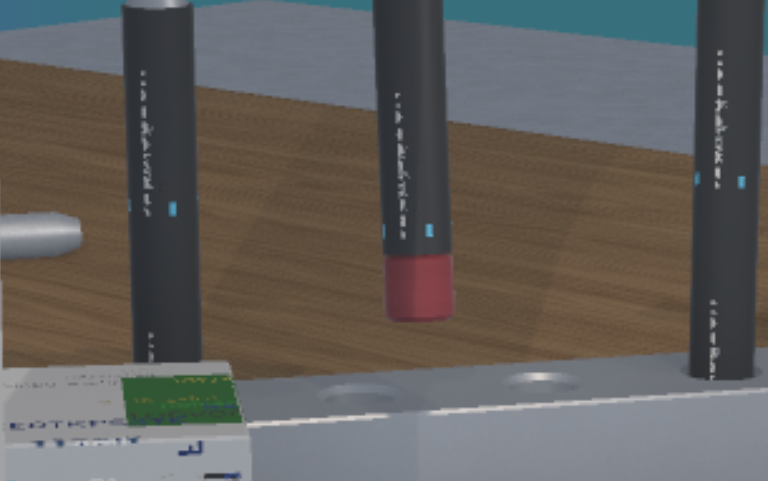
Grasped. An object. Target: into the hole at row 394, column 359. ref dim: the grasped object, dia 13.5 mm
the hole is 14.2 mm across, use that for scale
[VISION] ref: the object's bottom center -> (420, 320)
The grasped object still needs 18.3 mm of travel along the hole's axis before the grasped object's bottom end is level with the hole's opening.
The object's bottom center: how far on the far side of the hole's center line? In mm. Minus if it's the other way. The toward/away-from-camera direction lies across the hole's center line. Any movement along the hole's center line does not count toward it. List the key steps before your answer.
Bottom at (420, 320), hole at (359, 394)
Gap along the axis ≈ 18.3 mm
Pushed straight in, it lands at (420, 412)
Its miss has a component of 18.2 px toward the camera
Scale that way ≈ 1.28 px/mm
Offset = 18.2 / 1.28 = 14.2 mm
=> -14.2
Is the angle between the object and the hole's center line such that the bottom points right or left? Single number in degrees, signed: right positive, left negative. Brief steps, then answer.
Bottom at (420, 320)
50 mm back along its center line: (409, 57)
If it were straight, that would be at (419, 60)
The difference has a component of 8.7 px left
At about 5.29 px/mm, that's 8.7 / 5.29 = 1.6 mm
Its back end leans asin(1.6 / 50) = 2° that way, so its bottom points right
=> 2
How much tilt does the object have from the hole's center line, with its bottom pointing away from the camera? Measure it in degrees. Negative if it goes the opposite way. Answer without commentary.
-9
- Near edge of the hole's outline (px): (359, 403)
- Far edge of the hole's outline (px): (359, 385)
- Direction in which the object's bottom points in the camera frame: [0.03, 0.99, 0.13]
